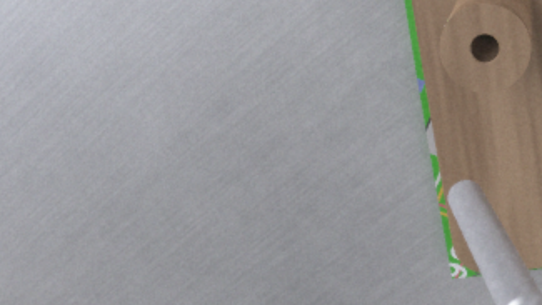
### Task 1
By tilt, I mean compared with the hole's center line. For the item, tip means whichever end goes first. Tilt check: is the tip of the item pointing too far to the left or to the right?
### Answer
left

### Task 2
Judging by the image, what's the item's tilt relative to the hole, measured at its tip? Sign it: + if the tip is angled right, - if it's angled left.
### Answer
-15°

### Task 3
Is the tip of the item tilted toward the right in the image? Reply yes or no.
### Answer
no

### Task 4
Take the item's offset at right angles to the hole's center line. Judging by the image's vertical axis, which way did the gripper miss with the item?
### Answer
Down

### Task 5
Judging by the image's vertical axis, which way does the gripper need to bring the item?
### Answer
Up
